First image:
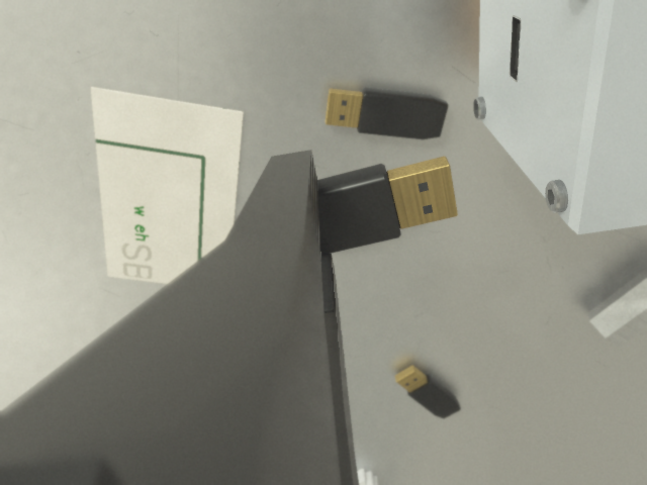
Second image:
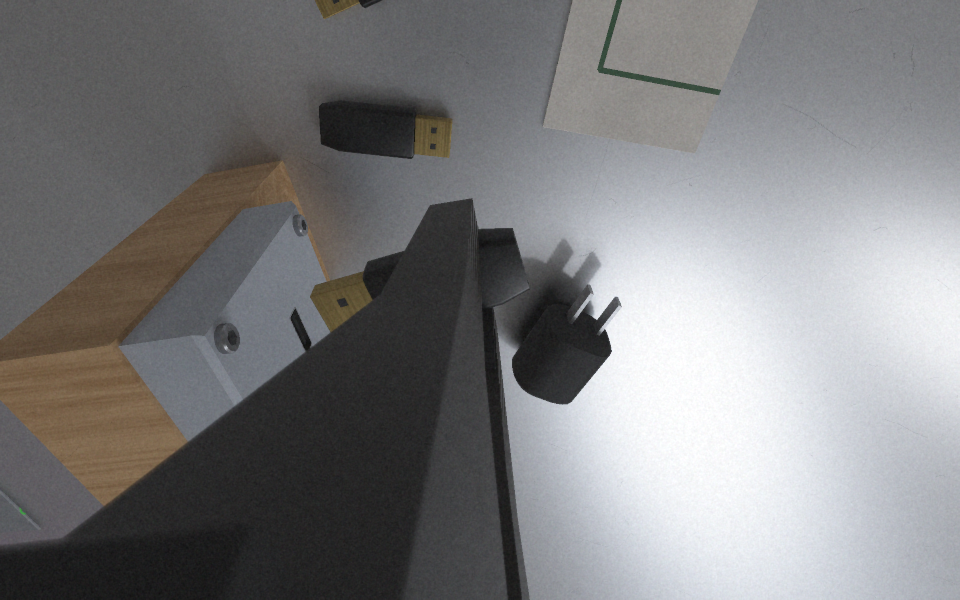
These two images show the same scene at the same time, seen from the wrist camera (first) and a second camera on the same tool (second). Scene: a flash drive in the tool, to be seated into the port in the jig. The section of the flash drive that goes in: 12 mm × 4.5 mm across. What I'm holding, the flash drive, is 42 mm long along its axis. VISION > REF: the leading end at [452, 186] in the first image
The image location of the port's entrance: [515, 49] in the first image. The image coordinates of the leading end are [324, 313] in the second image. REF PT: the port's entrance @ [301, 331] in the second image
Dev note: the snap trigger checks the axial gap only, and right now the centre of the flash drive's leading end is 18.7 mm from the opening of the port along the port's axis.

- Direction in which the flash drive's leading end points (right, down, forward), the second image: [-0.96, 0.26, 0.13]

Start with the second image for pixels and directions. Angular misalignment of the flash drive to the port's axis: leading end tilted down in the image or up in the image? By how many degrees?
Down, 7 degrees

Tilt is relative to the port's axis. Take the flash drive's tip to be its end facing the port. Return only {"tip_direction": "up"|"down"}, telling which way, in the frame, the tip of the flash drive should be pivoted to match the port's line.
{"tip_direction": "up"}

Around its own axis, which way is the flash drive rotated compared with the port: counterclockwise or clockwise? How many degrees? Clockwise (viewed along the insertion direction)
0 degrees

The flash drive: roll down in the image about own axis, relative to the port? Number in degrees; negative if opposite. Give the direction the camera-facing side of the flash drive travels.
0
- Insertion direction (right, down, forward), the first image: [0.99, -0.14, -0.09]
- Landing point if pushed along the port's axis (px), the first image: [547, 171]
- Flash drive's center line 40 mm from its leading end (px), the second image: [509, 262]
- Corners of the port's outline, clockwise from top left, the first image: [512, 16], [520, 20], [517, 81], [509, 75]
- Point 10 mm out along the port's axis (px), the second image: [337, 326]
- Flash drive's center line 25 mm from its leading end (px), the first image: [332, 215]

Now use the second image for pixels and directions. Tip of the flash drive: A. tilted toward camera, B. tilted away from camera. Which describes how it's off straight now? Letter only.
B

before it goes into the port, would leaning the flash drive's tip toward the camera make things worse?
no
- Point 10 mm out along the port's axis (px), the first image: [467, 57]

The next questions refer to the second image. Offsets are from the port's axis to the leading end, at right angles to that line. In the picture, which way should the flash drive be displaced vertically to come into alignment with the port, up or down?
Down

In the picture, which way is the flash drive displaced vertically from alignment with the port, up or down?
Up
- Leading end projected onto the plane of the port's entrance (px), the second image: [240, 326]

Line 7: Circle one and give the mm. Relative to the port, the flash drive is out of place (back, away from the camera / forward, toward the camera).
Forward, toward the camera, 28 mm
